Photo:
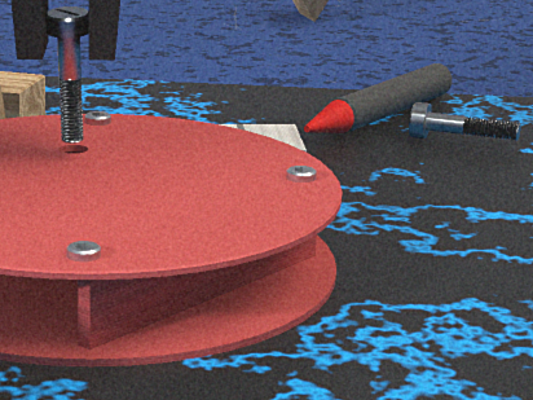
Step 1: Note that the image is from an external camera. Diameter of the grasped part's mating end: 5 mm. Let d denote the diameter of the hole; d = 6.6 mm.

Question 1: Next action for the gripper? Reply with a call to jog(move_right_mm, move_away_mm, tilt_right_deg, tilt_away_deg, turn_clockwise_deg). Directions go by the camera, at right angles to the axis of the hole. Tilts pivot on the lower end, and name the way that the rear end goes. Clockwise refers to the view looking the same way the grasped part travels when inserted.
jog(0.3, 4.8, 2, 5, 0)
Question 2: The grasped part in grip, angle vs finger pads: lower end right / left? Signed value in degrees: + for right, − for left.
1
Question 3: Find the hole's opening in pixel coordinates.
(73,149)
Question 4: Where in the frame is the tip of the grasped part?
(72,139)
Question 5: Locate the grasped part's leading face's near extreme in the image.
(72,143)
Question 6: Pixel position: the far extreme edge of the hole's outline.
(73,144)
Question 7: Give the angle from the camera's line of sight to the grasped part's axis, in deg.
68
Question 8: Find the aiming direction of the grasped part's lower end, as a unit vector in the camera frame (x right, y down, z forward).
[0.03, 0.87, 0.49]
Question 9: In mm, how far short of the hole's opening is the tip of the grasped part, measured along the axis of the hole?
3.6 mm
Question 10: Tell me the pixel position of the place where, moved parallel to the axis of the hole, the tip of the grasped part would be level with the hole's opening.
(72,155)
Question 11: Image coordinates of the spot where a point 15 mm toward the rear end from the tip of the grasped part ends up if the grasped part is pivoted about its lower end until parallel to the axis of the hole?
(71,71)
